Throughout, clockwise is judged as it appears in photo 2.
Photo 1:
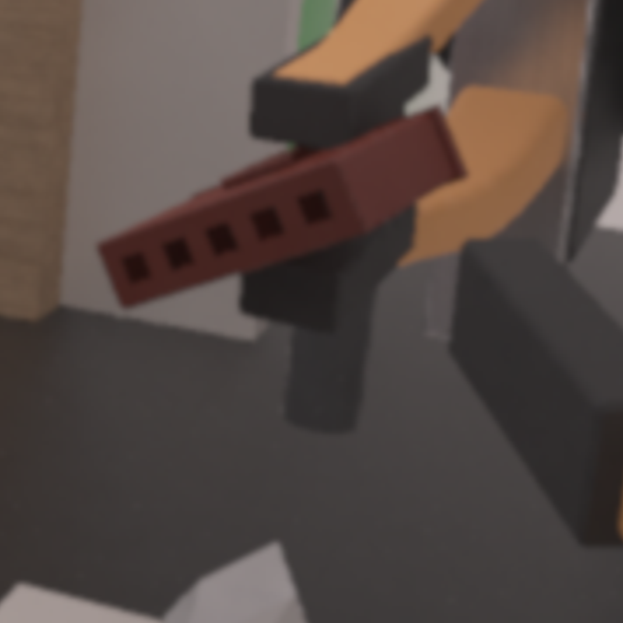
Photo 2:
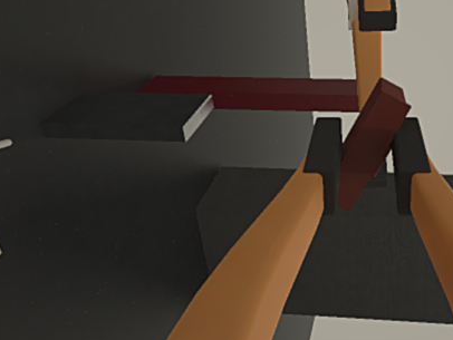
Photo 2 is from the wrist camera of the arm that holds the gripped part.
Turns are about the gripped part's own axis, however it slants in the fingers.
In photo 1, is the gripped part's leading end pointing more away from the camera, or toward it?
toward

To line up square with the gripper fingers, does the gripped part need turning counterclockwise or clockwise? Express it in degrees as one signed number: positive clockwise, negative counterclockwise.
-28.8

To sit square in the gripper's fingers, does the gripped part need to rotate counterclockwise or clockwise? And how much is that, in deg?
counterclockwise, 28.8°
